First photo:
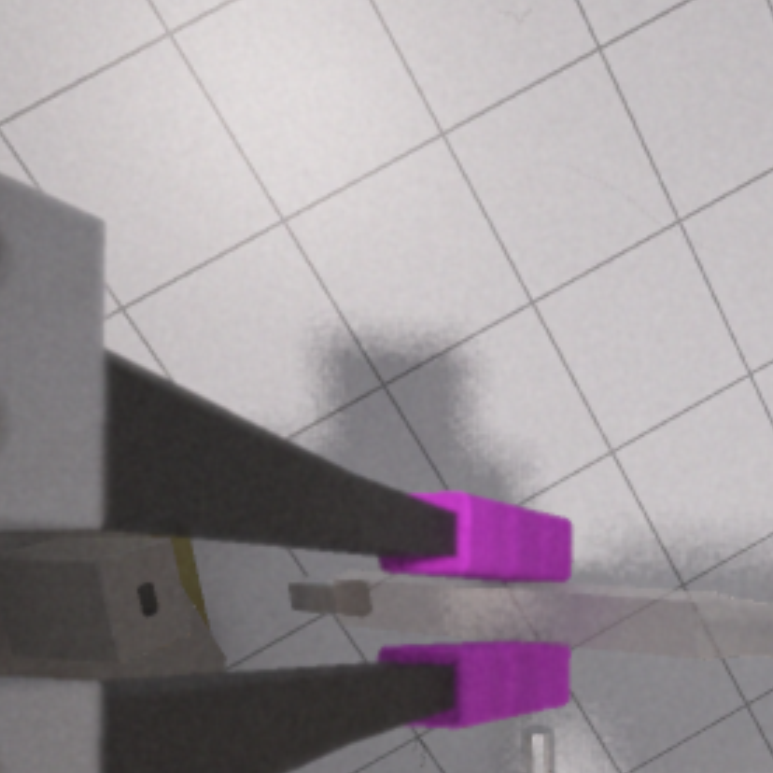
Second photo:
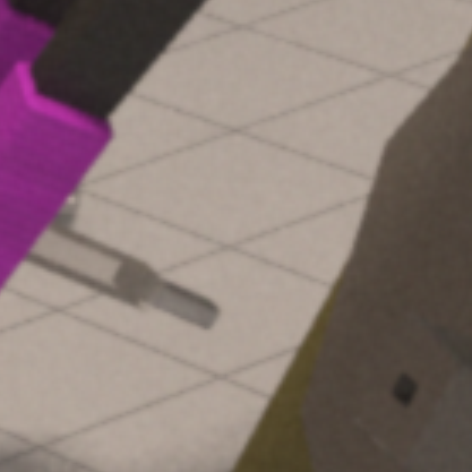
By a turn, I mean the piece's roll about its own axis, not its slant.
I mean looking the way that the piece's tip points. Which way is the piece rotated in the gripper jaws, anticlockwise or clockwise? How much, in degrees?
20° anticlockwise
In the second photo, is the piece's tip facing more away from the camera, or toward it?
away
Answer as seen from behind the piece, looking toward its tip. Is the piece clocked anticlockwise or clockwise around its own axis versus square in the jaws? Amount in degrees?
20° anticlockwise
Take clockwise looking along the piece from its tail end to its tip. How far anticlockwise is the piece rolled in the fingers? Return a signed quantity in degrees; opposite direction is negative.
20
